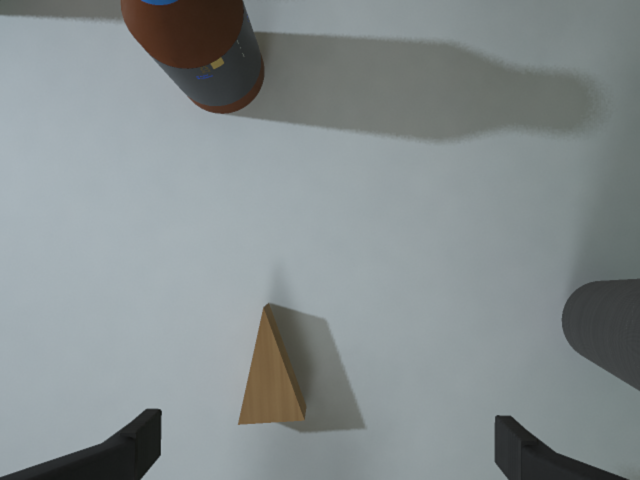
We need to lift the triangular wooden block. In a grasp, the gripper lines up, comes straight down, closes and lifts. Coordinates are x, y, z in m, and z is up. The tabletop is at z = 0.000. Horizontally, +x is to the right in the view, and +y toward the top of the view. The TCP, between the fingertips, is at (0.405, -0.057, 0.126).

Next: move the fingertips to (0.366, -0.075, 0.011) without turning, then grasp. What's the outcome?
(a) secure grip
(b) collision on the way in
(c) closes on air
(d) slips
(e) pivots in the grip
a

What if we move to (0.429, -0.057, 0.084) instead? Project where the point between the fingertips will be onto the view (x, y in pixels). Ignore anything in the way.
(385, 395)

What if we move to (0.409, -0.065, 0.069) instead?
(337, 403)

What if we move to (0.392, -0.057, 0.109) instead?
(290, 416)

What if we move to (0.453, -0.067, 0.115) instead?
(464, 452)

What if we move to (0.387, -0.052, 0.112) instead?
(277, 404)

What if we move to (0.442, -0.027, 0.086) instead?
(416, 323)

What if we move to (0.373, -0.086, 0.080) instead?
(253, 459)
